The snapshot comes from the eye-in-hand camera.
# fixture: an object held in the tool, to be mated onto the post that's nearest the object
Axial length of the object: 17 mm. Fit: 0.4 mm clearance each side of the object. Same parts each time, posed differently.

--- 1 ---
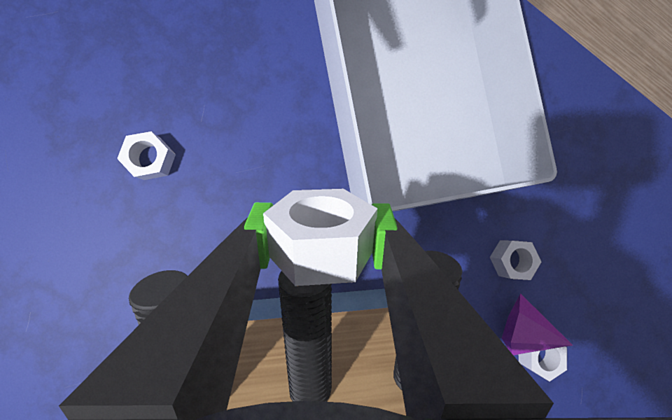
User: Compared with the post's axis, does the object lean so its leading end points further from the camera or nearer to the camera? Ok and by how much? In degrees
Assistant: 1° nearer
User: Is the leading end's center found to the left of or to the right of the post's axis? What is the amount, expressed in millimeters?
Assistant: 6 mm right
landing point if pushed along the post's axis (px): [322, 275]
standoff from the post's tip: 10 mm

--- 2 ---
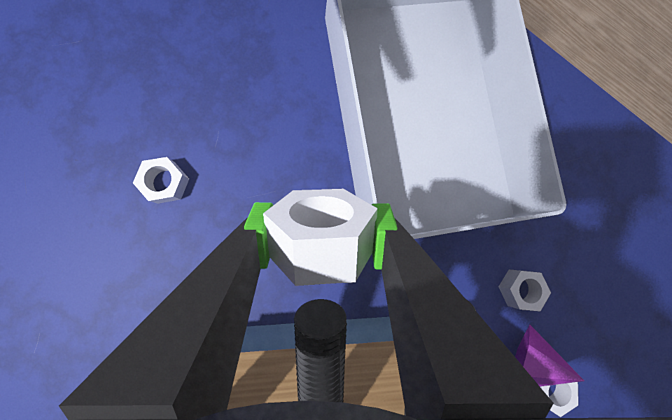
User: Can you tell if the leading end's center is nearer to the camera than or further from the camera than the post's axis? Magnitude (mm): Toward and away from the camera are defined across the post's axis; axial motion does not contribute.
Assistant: 5 mm further
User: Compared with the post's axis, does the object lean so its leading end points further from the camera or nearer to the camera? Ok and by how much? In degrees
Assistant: 2° further
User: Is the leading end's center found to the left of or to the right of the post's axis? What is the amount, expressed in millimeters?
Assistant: 1 mm right
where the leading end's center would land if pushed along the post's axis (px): [321, 305]
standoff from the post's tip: 24 mm

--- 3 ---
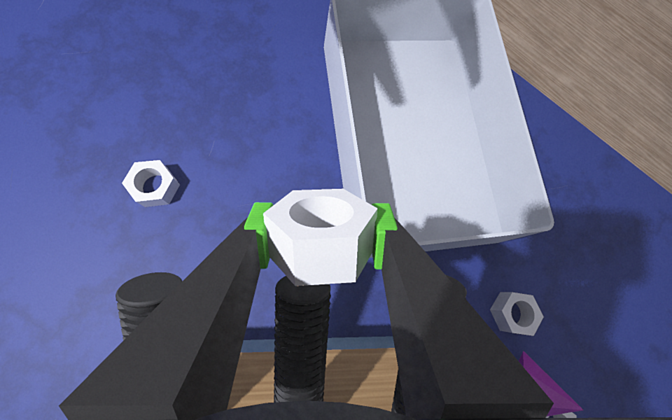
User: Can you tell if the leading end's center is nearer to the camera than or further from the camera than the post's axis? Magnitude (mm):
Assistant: 4 mm further
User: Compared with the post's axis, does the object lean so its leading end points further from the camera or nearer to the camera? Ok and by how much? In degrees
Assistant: 10° further
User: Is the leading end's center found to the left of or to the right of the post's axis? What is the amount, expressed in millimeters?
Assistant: 6 mm right
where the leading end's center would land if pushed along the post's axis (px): [320, 280]
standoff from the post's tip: 11 mm

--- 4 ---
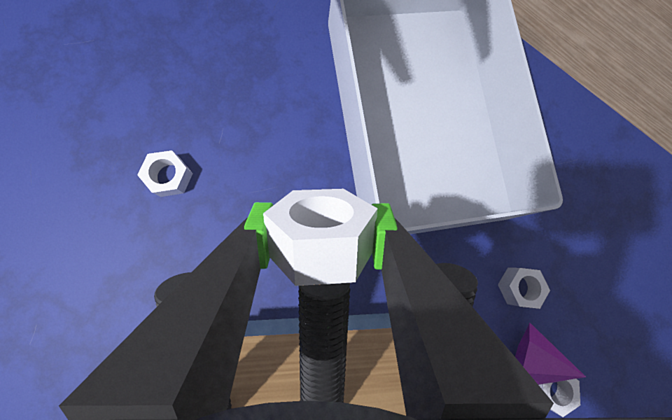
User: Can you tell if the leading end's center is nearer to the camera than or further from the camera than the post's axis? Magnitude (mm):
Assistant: 3 mm nearer
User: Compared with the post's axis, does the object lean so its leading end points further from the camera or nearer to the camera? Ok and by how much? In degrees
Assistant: 5° further
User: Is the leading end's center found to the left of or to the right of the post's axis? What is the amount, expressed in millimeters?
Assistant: 1 mm left
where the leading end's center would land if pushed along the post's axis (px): [321, 285]
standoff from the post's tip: 14 mm

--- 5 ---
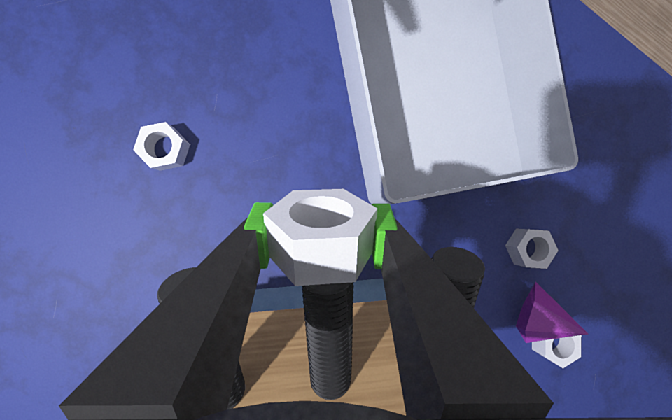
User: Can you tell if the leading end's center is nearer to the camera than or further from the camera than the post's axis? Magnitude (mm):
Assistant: 1 mm nearer
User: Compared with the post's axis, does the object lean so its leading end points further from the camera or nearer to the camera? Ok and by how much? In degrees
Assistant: 4° nearer
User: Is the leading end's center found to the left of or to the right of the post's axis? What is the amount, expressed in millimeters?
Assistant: 2 mm left
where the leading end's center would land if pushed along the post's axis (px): [322, 274]
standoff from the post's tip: 10 mm

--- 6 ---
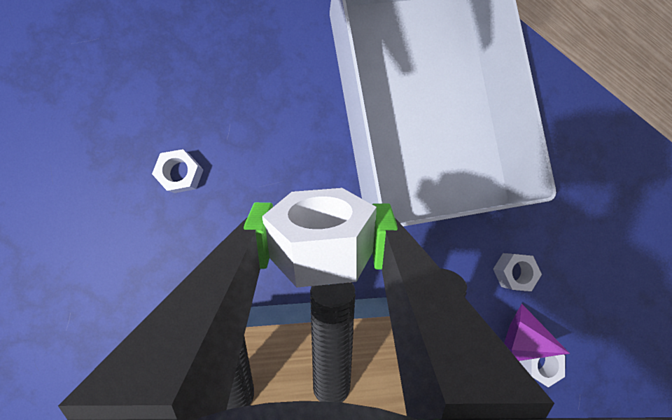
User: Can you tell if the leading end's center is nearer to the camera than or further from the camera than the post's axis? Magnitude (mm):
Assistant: 14 mm nearer
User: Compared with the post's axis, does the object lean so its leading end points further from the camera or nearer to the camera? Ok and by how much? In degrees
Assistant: 1° further
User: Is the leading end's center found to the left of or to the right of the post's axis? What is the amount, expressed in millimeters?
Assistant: 4 mm left
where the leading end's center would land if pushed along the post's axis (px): [323, 313]
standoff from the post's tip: 29 mm
